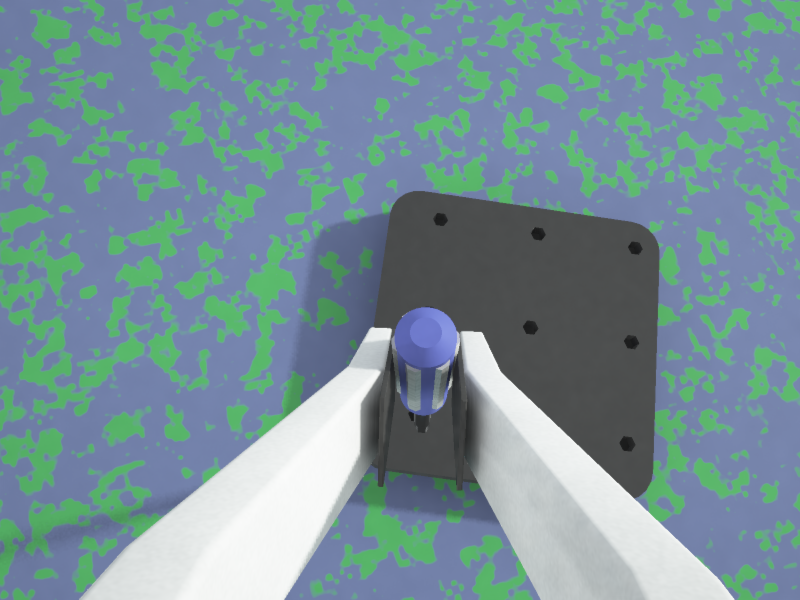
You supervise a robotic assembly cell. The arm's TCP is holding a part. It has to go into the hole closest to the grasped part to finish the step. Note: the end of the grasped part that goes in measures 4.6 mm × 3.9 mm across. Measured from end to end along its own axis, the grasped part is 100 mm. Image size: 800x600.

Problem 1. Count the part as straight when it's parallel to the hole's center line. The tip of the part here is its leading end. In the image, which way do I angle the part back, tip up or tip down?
Tip up
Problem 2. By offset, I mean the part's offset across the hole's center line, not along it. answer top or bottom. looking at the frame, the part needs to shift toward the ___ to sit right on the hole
top
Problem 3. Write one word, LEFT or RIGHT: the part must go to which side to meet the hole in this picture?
LEFT
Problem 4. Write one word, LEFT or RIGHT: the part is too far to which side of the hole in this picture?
RIGHT
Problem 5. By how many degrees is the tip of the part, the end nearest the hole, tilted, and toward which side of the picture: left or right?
5° to the right
